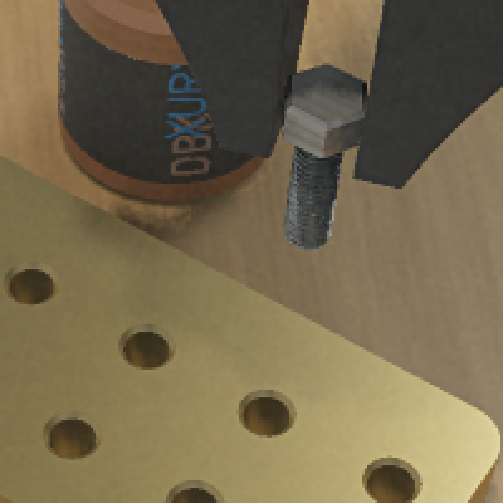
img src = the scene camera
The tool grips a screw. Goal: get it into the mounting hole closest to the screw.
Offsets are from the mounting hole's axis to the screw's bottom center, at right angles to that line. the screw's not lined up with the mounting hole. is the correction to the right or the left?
to the left
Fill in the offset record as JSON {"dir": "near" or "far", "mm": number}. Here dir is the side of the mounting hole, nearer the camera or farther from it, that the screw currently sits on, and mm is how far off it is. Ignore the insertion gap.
{"dir": "near", "mm": 2.3}
